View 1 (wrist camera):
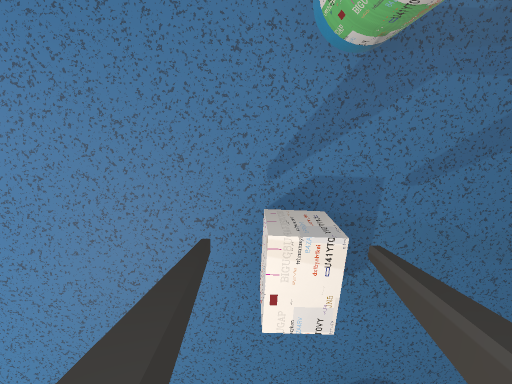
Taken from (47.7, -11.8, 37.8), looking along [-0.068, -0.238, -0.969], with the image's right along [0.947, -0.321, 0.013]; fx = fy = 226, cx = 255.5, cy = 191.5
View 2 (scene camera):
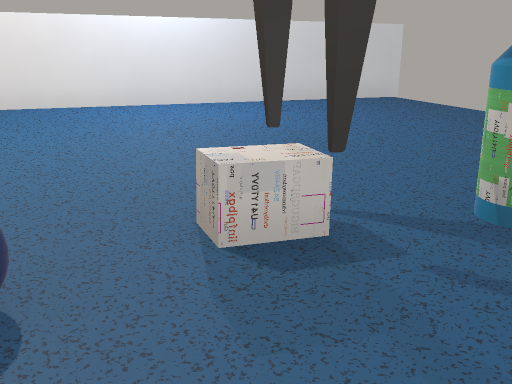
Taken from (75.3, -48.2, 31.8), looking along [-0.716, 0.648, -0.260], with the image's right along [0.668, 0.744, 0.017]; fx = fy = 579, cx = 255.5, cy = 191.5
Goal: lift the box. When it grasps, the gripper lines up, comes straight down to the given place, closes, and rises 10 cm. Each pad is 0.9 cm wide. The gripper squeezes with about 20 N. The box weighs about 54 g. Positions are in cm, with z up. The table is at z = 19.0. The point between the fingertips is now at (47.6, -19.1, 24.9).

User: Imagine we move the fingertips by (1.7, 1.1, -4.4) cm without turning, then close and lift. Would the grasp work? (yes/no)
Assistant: no
